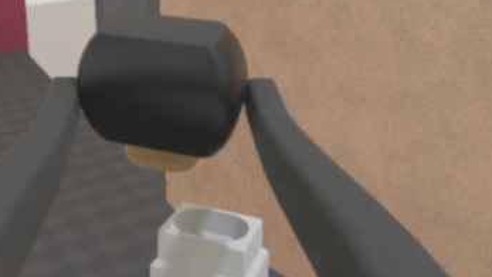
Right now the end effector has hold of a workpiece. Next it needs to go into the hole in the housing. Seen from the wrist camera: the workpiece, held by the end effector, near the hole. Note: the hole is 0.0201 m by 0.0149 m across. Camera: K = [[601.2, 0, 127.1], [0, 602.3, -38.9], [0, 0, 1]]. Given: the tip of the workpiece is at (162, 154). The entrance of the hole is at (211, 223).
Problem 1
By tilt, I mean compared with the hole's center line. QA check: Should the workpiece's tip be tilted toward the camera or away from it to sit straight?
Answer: The tip should be tilted 11.4° toward the camera.
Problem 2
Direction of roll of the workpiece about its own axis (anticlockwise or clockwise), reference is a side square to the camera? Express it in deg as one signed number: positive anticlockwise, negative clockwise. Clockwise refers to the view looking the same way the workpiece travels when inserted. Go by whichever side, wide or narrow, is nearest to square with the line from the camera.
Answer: -16.0
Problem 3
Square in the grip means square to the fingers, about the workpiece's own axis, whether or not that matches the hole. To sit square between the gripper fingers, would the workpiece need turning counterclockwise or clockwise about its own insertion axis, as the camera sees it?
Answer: Counterclockwise
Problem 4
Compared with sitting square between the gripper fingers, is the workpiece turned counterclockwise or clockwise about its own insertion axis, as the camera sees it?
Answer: Clockwise
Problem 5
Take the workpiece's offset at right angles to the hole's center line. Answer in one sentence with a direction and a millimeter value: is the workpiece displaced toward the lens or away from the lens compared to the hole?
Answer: It is displaced 5 mm toward the lens.
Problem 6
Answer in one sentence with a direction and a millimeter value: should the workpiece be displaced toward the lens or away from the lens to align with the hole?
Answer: It should be displaced 5 mm away from the lens.
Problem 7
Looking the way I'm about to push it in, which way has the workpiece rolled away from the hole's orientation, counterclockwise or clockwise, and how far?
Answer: Counterclockwise, 7.2°.
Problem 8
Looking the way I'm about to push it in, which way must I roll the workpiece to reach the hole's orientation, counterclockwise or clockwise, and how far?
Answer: Clockwise, 7.2°.
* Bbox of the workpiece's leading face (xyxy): [127, 138, 198, 172]
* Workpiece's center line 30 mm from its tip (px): (162, 46)
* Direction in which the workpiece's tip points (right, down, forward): [0.01, 0.96, 0.26]
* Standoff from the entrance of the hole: 20 mm
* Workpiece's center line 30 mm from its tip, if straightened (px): (163, 39)
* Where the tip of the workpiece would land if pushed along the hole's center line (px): (162, 230)
